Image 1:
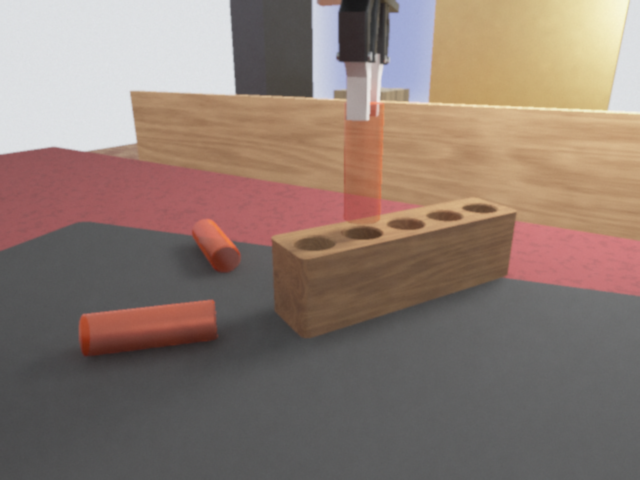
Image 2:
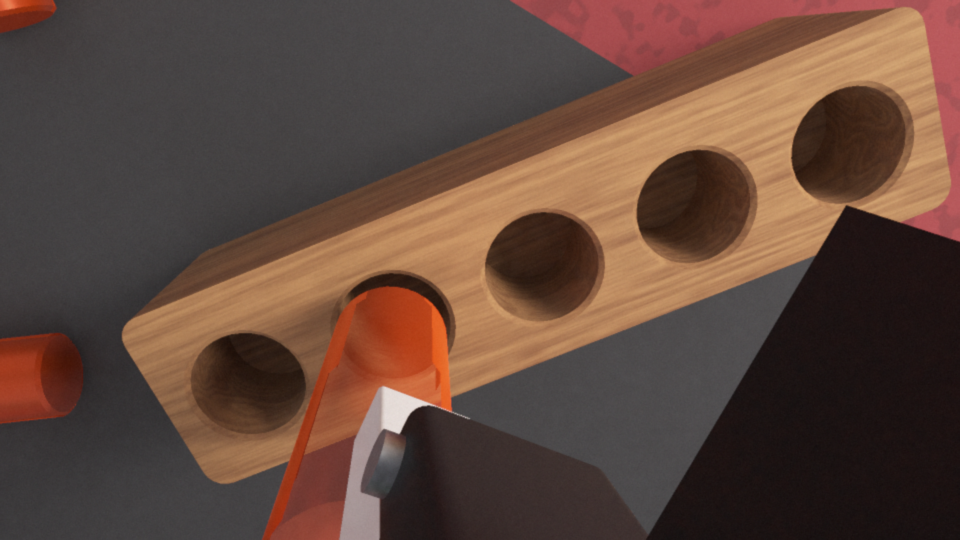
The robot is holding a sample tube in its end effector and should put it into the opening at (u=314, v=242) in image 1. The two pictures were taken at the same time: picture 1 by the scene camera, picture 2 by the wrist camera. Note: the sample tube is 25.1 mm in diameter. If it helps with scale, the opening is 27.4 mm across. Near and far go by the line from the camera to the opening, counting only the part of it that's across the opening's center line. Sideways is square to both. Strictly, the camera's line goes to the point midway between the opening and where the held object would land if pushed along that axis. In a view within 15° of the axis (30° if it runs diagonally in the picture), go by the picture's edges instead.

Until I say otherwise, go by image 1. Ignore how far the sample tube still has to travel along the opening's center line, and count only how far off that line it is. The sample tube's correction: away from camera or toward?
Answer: Toward the camera.
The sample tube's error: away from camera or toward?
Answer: Away from the camera.
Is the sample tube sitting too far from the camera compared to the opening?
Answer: Yes
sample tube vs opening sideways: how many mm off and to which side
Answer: 31.9 mm, right
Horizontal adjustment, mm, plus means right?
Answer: -31.9 mm
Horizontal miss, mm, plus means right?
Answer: 31.9 mm
